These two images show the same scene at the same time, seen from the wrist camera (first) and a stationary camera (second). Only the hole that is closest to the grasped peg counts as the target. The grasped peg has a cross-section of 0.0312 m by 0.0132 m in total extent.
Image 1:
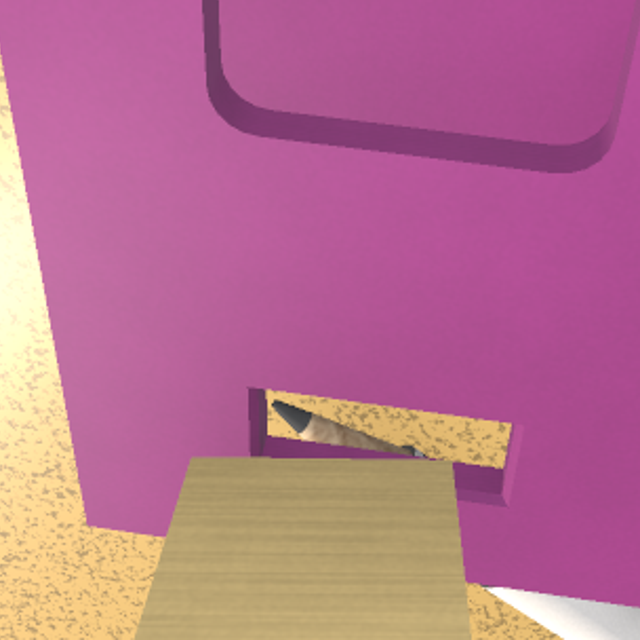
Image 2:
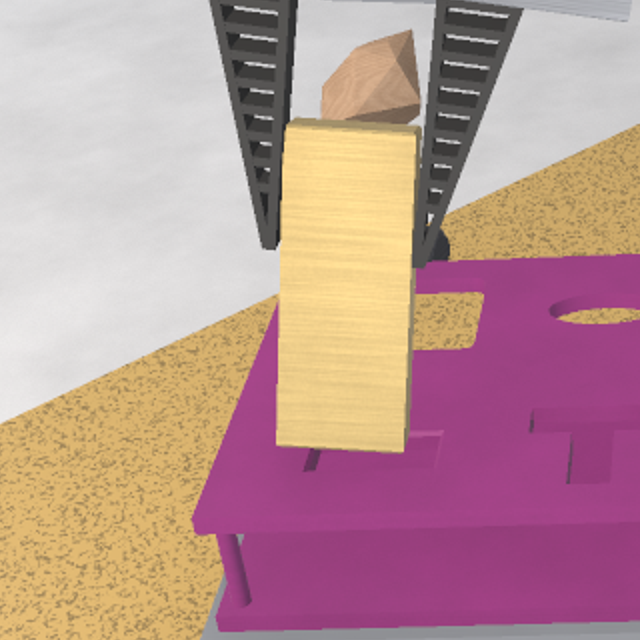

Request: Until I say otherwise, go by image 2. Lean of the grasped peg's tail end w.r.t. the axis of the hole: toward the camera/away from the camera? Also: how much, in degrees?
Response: away, 15°
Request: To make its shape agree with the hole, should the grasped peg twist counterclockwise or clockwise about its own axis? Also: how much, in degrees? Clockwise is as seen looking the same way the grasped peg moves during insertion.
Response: clockwise, 3°
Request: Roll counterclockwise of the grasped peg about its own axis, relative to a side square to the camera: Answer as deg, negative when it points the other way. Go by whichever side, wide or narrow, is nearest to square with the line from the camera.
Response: -8
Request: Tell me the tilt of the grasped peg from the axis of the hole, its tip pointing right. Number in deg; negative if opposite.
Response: -11
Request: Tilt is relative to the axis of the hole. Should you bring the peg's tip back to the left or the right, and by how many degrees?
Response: The right, 11°
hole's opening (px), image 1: (381, 448)
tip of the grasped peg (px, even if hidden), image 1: (322, 501)
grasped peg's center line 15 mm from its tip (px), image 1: (313, 591)
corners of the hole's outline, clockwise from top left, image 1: (256, 393), (515, 429), (501, 501), (258, 466)
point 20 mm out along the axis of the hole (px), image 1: (355, 599)
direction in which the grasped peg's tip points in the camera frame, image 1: [-0.03, -0.28, 0.96]
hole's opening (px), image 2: (374, 450)
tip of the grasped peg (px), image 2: (343, 442)
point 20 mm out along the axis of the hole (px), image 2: (363, 385)
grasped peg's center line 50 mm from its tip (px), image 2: (349, 246)
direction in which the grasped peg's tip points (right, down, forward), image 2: [-0.07, 0.97, 0.24]
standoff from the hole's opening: 5.8 mm
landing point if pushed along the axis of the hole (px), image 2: (347, 461)
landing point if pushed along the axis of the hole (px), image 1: (331, 462)
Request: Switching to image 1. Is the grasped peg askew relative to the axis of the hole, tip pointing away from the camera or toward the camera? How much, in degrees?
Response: away, 18°
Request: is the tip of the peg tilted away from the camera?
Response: yes
